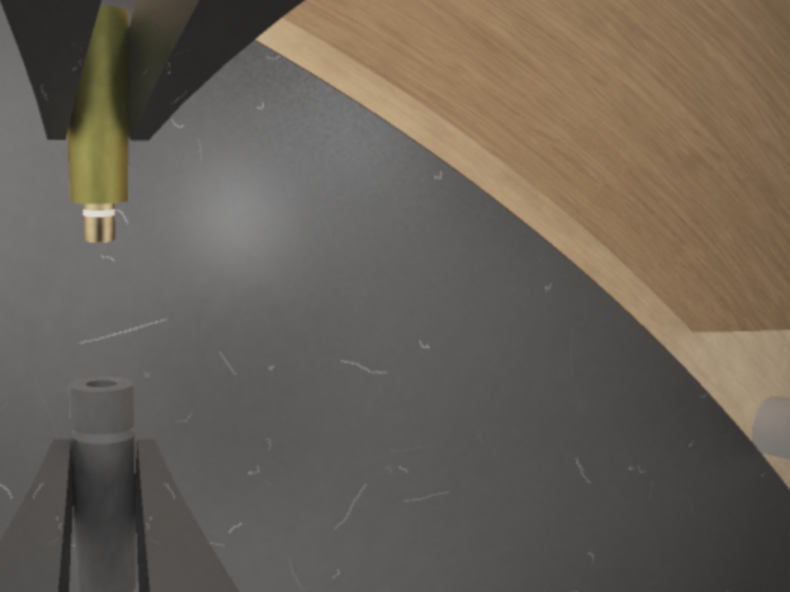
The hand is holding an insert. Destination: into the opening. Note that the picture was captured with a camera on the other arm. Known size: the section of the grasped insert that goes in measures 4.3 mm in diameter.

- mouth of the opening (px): [101, 383]
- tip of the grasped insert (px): [99, 240]
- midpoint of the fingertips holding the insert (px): [93, 102]
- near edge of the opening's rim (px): [101, 387]
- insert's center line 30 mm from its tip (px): [95, 23]
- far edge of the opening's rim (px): [101, 380]
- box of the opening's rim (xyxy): [85, 380, 116, 387]
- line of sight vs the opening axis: 77°
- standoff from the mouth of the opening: 21.3 mm
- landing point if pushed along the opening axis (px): [103, 390]

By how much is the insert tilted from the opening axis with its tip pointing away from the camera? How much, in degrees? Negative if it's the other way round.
11

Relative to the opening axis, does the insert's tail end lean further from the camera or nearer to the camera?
nearer

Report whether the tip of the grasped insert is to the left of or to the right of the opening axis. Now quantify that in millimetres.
right, 0.4 mm

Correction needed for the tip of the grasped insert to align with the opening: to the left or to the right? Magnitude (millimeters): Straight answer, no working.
left, 0.4 mm

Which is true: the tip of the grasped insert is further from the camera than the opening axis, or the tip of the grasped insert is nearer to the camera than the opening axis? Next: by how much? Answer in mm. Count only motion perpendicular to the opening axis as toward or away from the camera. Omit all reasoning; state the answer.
nearer, 4.5 mm

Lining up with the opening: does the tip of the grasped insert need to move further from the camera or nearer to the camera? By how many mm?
further, 4.5 mm
